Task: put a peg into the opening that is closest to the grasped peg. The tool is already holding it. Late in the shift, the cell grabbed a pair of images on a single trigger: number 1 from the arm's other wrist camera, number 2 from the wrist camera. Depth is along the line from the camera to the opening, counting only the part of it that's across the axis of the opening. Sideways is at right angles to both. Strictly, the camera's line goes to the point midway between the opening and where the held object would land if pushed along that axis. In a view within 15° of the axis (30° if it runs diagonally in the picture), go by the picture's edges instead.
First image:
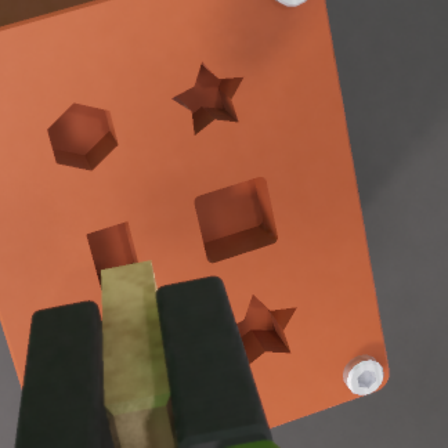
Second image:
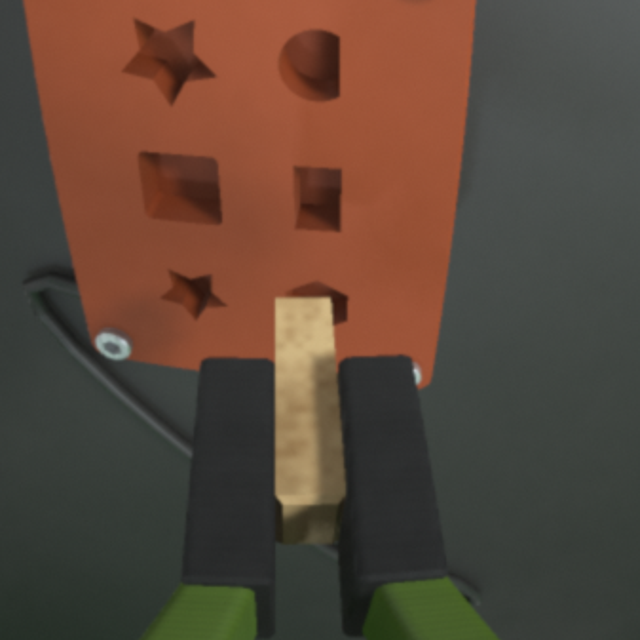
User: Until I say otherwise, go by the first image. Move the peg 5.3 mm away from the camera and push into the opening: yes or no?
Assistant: No. Tilt the peg's back end 9° right and 4° away from the camera, pivoting on its leading end. Then make that move, and slide it straight in.
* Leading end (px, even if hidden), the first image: (134, 299)
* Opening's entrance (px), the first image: (115, 258)
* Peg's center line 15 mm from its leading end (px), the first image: (140, 366)
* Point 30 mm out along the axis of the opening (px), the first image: (163, 373)
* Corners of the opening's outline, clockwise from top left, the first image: (86, 234), (127, 221), (143, 282), (102, 295)
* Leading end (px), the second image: (301, 323)
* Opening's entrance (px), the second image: (317, 200)
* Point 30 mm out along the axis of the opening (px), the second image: (286, 347)
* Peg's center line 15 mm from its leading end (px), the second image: (305, 417)
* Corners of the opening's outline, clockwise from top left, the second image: (293, 165), (341, 168), (340, 232), (294, 229)
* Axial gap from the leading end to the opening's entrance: 20.7 mm
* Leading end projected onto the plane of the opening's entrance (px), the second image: (320, 228)
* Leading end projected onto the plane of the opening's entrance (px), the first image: (105, 231)
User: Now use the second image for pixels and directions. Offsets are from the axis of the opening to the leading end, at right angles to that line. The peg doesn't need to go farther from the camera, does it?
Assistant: No, it doesn't.
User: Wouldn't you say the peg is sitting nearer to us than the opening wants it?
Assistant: No
